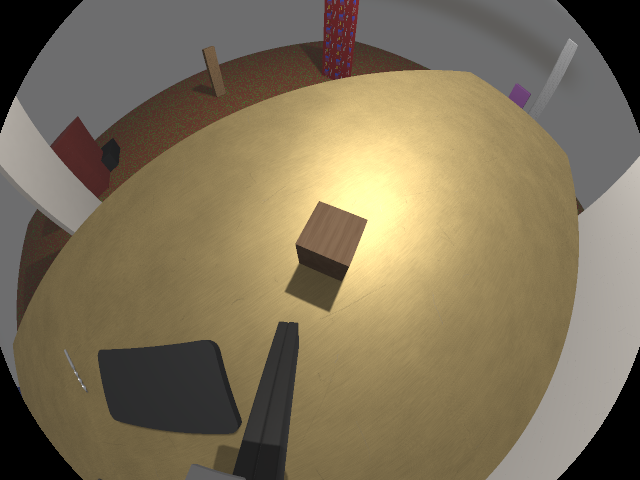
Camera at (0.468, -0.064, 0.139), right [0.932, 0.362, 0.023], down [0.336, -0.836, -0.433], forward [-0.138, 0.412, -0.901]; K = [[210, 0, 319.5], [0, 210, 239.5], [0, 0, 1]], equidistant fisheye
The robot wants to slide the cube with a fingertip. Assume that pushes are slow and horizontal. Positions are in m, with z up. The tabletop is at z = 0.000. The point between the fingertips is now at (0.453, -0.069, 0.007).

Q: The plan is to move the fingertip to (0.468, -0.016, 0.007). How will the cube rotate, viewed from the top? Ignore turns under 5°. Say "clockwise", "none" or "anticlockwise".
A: anticlockwise
